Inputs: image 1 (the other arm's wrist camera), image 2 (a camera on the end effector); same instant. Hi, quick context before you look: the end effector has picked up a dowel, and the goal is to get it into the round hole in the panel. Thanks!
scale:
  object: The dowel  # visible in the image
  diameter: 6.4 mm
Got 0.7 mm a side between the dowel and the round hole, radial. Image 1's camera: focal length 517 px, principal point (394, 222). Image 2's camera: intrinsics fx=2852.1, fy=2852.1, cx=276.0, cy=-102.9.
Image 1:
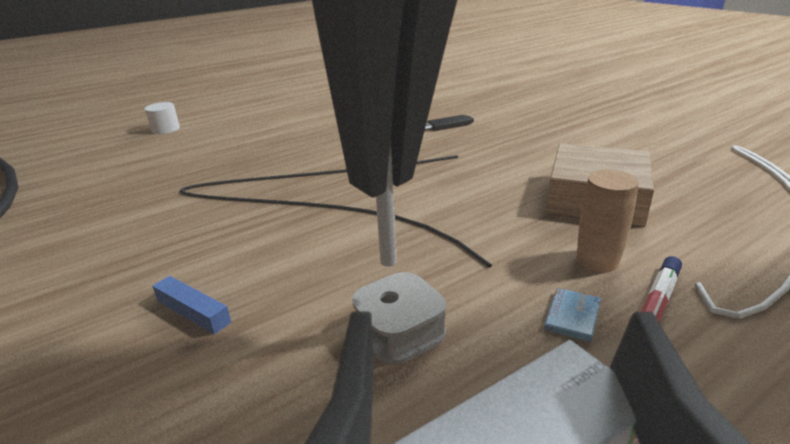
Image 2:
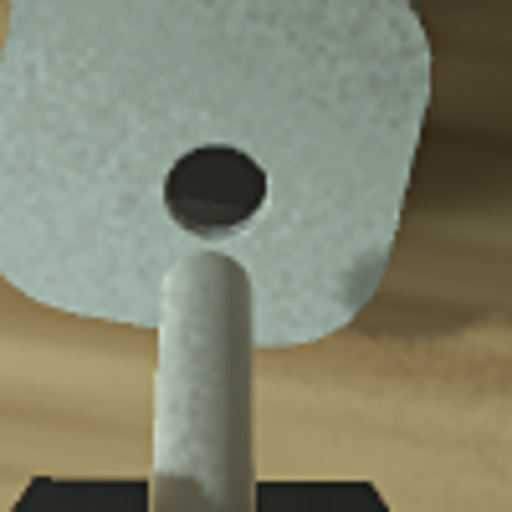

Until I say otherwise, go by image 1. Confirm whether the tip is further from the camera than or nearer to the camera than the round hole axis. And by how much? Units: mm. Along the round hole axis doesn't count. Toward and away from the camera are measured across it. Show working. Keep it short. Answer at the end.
Image 1: tip at (388, 263), round hole at (388, 297)
Image 2: tip at (207, 287), round hole at (217, 193)
Let g be the gap along the axis, d the offset away from image 1's camera, and s the offset to the right in image 1
s ≈ 0.6 mm
In image 1 it looks 13.0 mm out along the axis: 0.78 g + 0.63 d = 13.0
In image 2 it looks -0.6 mm across the axis (right is positive): -0.66 d - 0.75 s = -0.6
Solving: g = 16.5 mm, d = 0.2 mm
=> further, 0.2 mm
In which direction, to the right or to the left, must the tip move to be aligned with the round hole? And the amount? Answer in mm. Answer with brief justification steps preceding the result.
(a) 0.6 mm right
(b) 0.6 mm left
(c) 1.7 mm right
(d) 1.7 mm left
Tip at (388, 263), round hole at (388, 297)
Gap along the axis ≈ 16.5 mm
Pushed straight in, it lands at (390, 296)
Its miss has a component of 1.5 px to the right
Scale that way ≈ 2.45 px/mm
Offset = 1.5 / 2.45 = 0.6 mm
=> b
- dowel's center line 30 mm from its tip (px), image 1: (384, 195)
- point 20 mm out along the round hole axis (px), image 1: (386, 256)
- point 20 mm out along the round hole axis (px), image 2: (215, 312)
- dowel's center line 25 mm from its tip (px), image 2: (203, 466)
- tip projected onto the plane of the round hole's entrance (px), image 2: (209, 190)
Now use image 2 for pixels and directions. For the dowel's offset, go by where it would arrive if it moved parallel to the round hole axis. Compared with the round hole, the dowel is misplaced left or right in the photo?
Left
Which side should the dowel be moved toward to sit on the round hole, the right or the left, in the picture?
right
